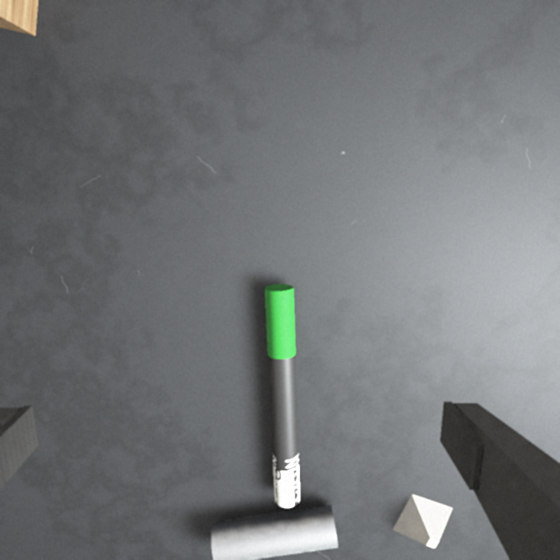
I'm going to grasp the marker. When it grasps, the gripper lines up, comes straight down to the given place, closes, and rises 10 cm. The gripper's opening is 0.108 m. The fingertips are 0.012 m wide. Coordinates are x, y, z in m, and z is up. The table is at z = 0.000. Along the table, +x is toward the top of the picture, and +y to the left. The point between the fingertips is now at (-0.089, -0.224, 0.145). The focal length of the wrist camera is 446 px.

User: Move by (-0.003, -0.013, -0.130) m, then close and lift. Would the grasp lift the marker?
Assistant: No

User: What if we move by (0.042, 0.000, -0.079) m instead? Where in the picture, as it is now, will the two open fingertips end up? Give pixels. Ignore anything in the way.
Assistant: (121, 227) and (381, 226)

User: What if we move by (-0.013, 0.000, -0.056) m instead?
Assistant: (114, 374) and (387, 371)

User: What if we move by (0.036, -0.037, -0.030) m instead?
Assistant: (191, 267) and (535, 265)

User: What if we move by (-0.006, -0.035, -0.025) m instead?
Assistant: (188, 397) and (519, 393)

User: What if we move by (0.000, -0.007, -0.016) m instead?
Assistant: (87, 395) and (445, 392)
